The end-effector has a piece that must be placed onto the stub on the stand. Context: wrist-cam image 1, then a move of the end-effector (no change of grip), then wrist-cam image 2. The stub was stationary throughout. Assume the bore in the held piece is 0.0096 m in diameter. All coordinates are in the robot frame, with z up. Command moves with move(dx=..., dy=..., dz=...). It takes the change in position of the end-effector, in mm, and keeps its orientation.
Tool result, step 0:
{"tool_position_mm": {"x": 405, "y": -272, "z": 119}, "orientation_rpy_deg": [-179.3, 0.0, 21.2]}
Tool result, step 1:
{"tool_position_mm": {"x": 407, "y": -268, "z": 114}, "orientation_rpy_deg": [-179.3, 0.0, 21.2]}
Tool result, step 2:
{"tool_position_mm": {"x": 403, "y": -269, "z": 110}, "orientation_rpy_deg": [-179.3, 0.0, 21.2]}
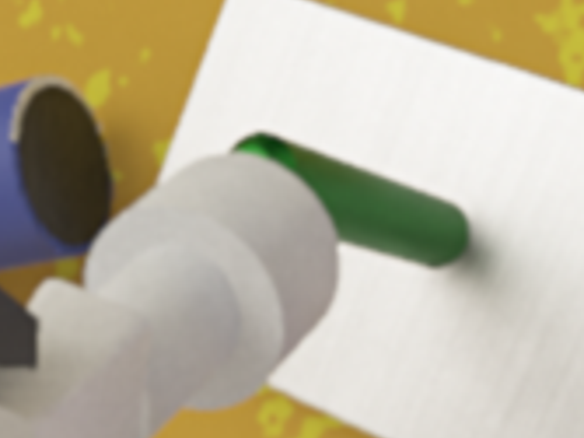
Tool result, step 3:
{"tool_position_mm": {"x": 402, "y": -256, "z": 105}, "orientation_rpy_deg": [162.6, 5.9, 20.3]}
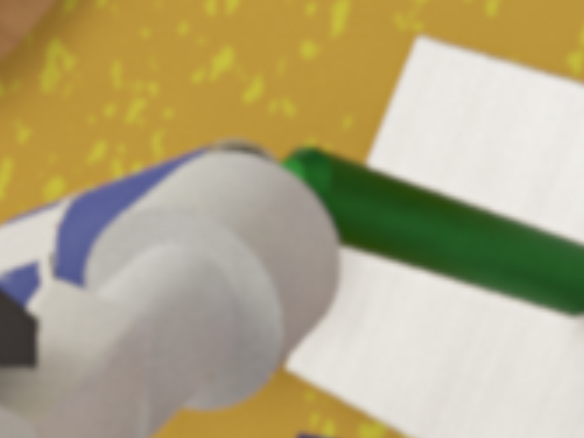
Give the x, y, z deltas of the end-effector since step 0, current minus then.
{"x": -3, "y": 16, "z": -14}
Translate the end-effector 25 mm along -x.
move(dx=-25, dy=0, dz=0)
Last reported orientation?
[162.6, 5.9, 20.3]
